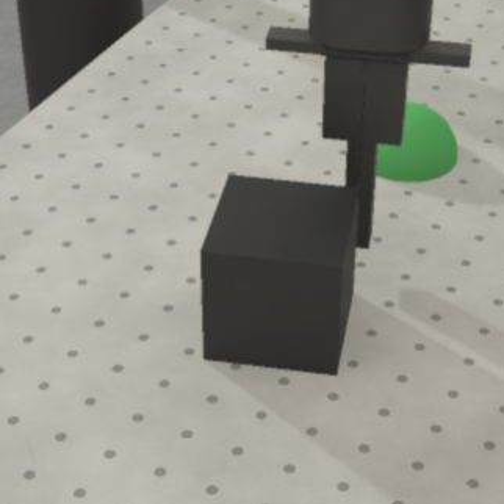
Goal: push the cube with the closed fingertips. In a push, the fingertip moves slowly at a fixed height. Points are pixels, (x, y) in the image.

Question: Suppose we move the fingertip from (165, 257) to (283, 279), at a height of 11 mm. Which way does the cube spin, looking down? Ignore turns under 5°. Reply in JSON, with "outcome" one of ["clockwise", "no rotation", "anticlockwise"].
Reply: {"outcome": "clockwise"}
